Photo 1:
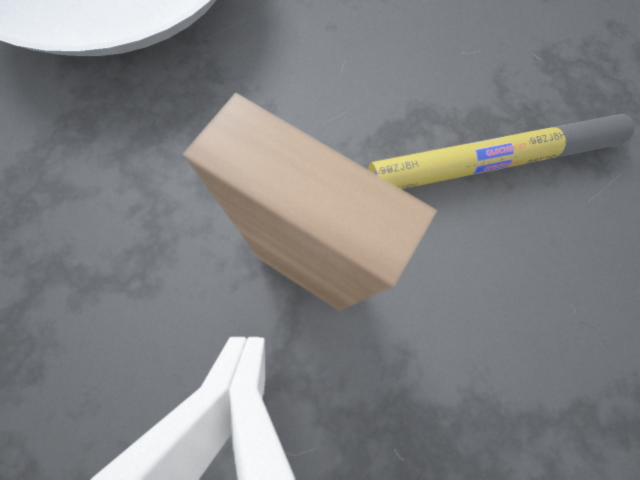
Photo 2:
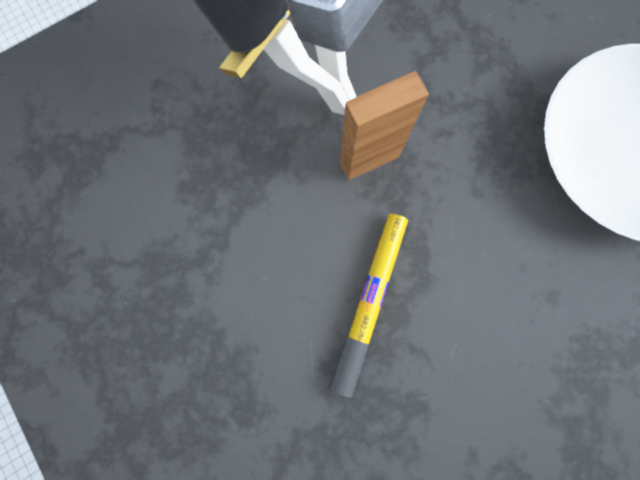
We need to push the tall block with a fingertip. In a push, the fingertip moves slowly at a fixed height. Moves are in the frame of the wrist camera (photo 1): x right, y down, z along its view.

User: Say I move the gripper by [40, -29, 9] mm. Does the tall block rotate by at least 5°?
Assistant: Yes
